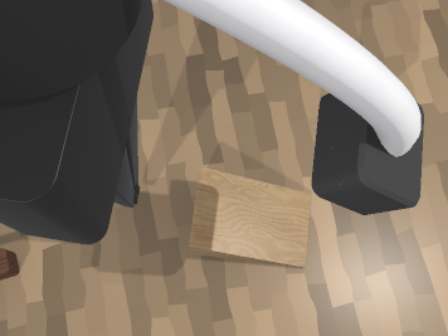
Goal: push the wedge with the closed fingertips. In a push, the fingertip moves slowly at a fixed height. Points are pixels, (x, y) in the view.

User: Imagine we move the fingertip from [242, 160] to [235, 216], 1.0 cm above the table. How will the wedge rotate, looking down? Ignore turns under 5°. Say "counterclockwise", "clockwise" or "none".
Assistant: none
